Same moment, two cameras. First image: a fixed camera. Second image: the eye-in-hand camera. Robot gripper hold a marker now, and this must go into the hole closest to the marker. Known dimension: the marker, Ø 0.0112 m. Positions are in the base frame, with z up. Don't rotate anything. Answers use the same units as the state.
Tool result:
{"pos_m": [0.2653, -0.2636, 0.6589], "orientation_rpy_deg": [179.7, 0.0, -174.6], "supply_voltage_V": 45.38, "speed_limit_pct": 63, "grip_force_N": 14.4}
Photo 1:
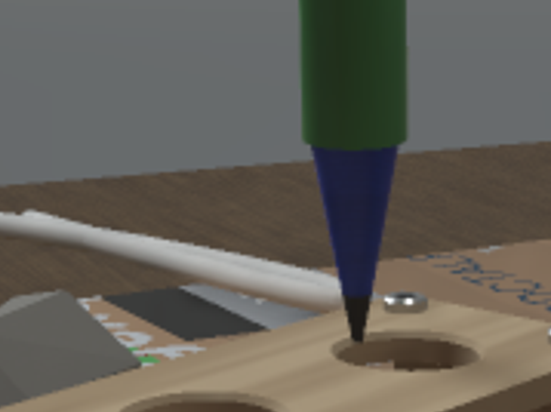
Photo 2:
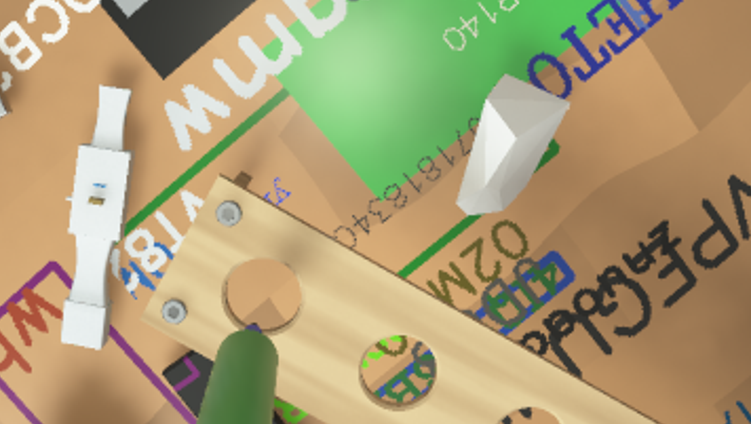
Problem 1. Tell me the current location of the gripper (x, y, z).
[0.2653, -0.2636, 0.6589]
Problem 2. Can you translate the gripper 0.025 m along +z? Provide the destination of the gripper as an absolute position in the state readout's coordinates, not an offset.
[0.2653, -0.2636, 0.6839]
